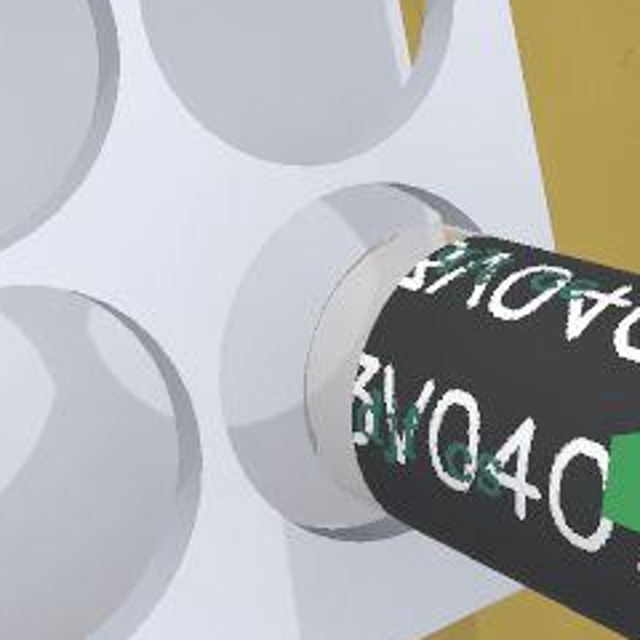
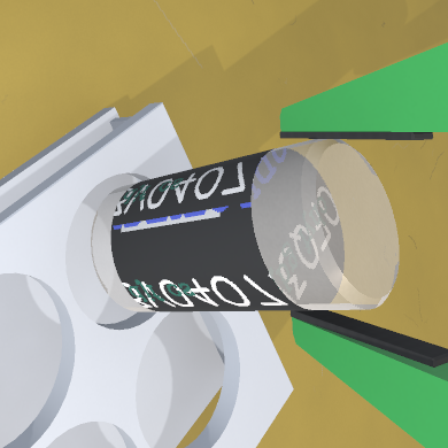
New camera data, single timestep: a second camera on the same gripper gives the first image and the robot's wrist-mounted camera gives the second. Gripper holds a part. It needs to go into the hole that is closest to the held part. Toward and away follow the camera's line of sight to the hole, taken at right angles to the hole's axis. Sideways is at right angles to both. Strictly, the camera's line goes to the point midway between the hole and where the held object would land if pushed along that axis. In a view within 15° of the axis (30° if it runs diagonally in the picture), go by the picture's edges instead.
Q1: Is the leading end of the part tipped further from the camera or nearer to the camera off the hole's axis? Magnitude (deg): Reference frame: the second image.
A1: nearer, 1 degree

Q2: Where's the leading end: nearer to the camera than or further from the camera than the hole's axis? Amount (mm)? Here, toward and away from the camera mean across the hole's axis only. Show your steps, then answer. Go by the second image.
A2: The second image: leading end at (133, 246), hole at (128, 248)
The first image: leading end at (404, 359), hole at (379, 359)
Let g be the gap along the axis, d the offset away from the second image's camera, and s the offset downward in the second image
s ≈ -1.0 mm
In the second image it looks 1.3 mm out along the axis: 0.63 g + 0.78 d = 1.3
In the first image it looks -0.8 mm across the axis (down is positive): 0.96 d - 0.28 s = -0.8
Solving: g = 3.5 mm, d = -1.1 mm
Final answer: nearer, 1.1 mm

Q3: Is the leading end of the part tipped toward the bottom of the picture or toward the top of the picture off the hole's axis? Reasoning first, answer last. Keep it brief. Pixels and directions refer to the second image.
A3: Leading end at (133, 246)
50 mm back along its center line: (271, 228)
If it were straight, that would be at (267, 275)
The difference has a component of 47.6 px toward the top of the picture
At about 4.48 px/mm, that's 47.6 / 4.48 = 10.6 mm
Its rear end leans asin(10.6 / 50) = 12° that way, so its leading end points toward the bottom of the picture
Final answer: down

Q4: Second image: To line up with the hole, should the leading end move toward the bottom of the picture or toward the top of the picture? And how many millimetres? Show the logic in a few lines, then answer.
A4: Leading end at (133, 246), hole at (128, 248)
Gap along the axis ≈ 3.5 mm
Pushed straight in, it lands at (126, 244)
Its miss has a component of 3.5 px toward the top of the picture
Scale that way ≈ 3.47 px/mm
Offset = 3.5 / 3.47 = 1.0 mm
Final answer: down, 1.0 mm
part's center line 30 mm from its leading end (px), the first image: (589, 429)
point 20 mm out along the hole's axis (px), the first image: (471, 383)
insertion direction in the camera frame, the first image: [-0.50, 0.05, 0.86]
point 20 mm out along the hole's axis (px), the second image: (172, 258)
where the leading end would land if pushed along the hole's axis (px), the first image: (389, 355)

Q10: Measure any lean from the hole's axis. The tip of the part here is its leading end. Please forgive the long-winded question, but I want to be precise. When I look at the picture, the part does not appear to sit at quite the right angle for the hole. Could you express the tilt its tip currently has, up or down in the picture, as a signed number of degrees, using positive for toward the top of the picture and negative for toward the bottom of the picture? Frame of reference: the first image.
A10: +5°

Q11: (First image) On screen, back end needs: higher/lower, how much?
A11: Higher, 5°
